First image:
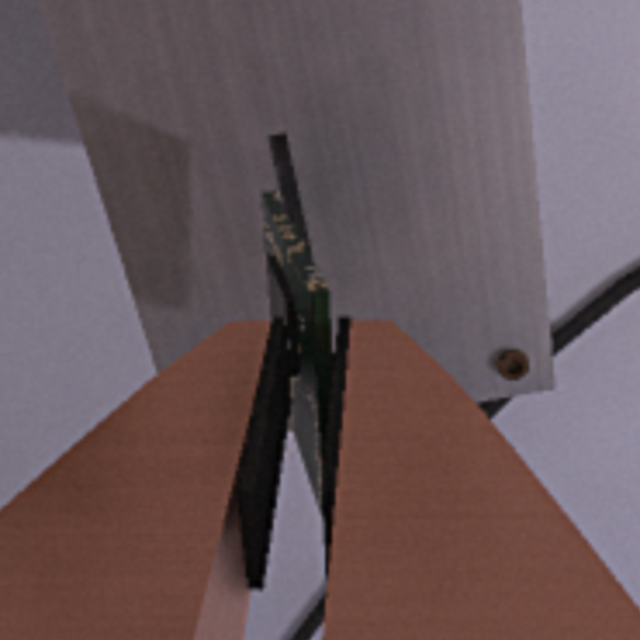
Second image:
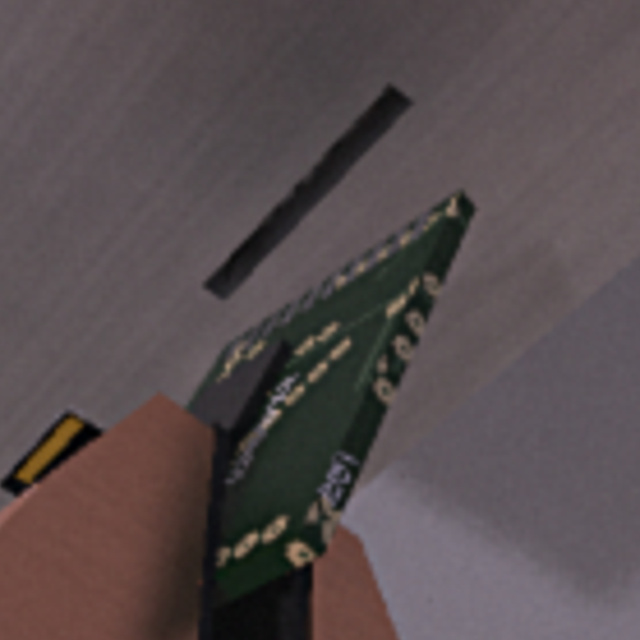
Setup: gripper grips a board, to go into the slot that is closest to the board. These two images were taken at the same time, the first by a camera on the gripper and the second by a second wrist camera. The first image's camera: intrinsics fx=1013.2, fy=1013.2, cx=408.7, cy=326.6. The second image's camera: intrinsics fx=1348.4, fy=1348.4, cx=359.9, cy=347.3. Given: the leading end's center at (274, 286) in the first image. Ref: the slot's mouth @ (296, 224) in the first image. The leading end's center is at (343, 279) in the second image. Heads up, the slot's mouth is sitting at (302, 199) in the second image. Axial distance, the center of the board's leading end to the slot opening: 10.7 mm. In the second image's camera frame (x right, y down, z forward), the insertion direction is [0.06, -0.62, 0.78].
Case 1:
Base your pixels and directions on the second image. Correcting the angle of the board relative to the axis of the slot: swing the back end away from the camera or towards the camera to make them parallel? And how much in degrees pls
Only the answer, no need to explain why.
2° away
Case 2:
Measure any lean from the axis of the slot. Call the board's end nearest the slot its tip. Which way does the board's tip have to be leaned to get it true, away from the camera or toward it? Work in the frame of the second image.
Toward
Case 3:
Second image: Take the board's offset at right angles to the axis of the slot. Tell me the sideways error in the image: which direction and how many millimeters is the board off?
Right, 4 mm
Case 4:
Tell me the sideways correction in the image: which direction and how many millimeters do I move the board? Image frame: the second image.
Left, 4 mm
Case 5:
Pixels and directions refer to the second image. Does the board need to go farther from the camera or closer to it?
Farther from the camera, by 1 mm.
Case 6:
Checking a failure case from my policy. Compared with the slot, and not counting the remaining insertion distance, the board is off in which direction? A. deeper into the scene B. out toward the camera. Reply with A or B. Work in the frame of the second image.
B
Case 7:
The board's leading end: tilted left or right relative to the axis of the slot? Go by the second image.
Right
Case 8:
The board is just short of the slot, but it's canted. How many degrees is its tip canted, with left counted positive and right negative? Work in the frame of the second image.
-13°
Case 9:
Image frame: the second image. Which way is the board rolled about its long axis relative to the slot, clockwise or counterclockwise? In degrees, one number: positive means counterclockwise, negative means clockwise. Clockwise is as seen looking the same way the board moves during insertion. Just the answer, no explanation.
-8
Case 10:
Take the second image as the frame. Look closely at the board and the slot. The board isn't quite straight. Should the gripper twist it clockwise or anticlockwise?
anticlockwise
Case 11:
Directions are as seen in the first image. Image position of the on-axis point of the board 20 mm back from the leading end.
(302, 354)
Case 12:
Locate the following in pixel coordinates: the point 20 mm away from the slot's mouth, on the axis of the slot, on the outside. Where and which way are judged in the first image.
(290, 299)
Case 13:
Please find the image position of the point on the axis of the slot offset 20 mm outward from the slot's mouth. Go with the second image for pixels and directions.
(272, 368)
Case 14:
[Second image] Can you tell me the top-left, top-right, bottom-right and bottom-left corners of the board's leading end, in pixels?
(226, 343), (461, 187), (477, 206), (241, 359)
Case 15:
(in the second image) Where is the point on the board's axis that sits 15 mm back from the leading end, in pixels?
(272, 407)
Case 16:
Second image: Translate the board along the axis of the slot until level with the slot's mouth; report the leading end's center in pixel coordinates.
(353, 196)
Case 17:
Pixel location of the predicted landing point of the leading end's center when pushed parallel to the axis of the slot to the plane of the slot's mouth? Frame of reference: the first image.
(279, 248)
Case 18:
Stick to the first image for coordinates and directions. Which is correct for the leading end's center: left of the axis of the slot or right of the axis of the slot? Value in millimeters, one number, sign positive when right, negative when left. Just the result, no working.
-2
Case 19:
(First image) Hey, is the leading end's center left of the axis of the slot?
Yes
